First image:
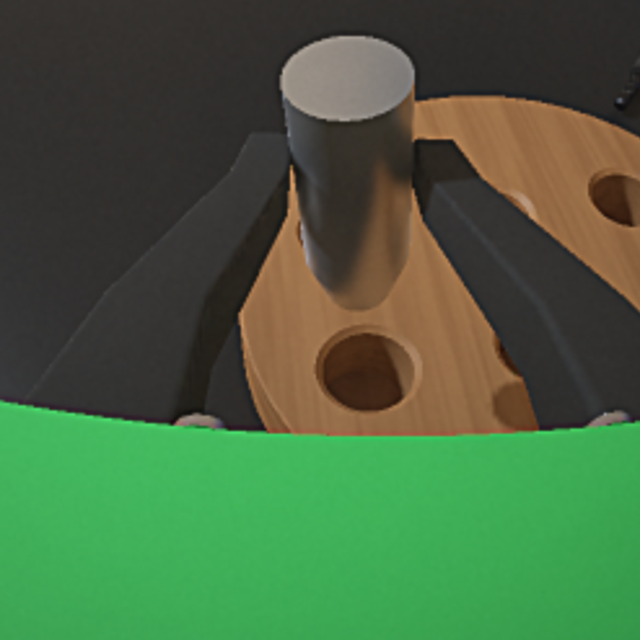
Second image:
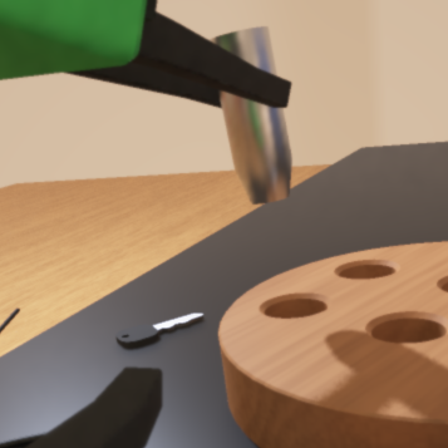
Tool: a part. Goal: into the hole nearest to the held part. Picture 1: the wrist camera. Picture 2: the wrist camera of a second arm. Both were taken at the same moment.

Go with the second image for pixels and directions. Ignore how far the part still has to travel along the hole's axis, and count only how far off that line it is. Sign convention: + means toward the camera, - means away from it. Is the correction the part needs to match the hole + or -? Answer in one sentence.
The correction is +.

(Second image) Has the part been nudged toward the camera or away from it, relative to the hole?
Away from it

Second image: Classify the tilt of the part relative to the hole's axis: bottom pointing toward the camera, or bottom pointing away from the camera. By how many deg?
toward, 3°

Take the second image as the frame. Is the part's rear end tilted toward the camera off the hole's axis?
no

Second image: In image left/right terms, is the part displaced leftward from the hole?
Yes

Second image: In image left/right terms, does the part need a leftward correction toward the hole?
No

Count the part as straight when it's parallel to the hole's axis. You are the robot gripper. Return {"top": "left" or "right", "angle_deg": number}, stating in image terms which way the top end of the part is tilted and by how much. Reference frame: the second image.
{"top": "left", "angle_deg": 5}

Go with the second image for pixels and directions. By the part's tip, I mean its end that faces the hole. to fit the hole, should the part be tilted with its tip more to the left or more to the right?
left
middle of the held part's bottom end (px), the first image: (358, 283)
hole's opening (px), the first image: (369, 368)
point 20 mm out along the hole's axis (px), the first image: (375, 331)
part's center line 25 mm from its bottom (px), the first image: (355, 217)
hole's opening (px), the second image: (295, 305)
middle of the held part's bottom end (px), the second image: (270, 199)
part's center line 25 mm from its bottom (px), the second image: (258, 137)
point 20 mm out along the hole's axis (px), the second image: (290, 259)
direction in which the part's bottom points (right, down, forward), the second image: [0.20, 0.94, 0.27]
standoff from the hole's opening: 45 mm
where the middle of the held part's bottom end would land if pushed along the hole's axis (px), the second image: (281, 303)
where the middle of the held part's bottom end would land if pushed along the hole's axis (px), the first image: (347, 374)
